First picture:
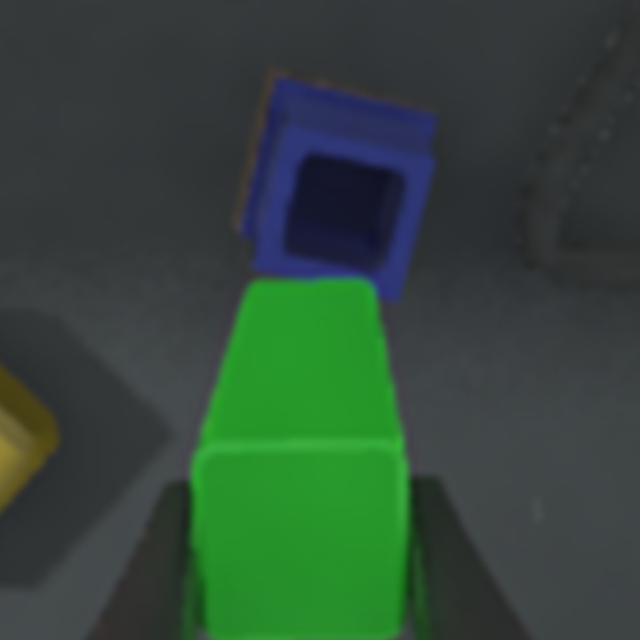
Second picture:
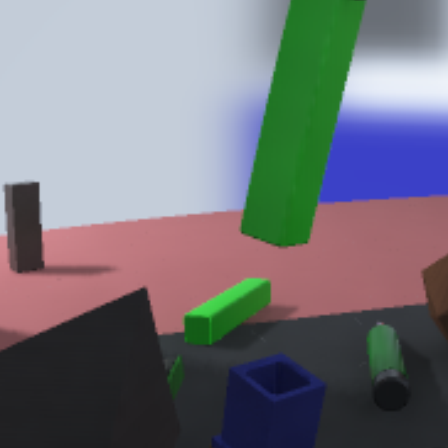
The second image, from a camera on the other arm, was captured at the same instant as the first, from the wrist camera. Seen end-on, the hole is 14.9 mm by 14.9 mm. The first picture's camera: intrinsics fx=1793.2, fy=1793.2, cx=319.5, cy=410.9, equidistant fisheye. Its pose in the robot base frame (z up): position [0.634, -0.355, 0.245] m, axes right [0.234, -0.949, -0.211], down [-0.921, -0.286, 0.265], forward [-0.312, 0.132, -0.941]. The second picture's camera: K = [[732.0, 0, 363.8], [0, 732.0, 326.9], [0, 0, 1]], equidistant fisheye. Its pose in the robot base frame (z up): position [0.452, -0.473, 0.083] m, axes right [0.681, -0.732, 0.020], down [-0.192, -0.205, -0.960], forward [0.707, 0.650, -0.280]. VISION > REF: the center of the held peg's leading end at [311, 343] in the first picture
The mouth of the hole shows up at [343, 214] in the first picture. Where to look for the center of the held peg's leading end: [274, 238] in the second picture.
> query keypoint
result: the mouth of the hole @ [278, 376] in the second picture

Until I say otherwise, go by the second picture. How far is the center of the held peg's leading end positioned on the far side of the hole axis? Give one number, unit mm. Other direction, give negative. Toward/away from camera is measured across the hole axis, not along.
-2

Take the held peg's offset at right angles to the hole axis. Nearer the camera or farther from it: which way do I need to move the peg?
Farther from it.

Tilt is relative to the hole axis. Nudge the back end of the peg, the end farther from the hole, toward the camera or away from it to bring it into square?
Toward the camera

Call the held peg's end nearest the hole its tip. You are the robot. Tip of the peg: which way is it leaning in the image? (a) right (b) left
b

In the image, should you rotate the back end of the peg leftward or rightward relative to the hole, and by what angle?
Leftward, 3°

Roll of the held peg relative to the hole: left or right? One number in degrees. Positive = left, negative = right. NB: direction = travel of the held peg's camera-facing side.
-15

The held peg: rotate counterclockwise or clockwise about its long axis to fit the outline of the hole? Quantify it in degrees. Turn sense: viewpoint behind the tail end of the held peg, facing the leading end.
Clockwise, 15°

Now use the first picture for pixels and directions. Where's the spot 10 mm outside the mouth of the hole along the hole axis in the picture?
[345, 231]

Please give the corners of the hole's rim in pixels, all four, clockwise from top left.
[302, 149], [409, 174], [383, 277], [277, 253]

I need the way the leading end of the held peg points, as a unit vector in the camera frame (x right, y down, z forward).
[0.00, -0.21, 0.98]

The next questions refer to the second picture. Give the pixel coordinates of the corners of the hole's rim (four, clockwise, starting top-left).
[242, 370], [281, 359], [313, 381], [274, 394]

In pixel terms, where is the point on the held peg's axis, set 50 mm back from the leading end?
[315, 53]

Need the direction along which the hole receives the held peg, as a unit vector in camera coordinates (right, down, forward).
[-0.19, 0.88, 0.43]

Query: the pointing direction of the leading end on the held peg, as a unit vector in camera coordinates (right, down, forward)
[-0.23, 0.92, 0.31]

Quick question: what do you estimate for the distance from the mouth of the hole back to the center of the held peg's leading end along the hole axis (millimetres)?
43 mm

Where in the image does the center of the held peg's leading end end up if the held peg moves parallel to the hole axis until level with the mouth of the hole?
[253, 375]

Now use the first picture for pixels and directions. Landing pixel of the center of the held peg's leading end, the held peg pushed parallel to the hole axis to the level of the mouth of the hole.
[305, 252]

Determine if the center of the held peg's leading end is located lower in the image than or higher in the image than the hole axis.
Lower

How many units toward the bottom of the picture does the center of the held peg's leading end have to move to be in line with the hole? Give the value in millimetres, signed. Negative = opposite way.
-5
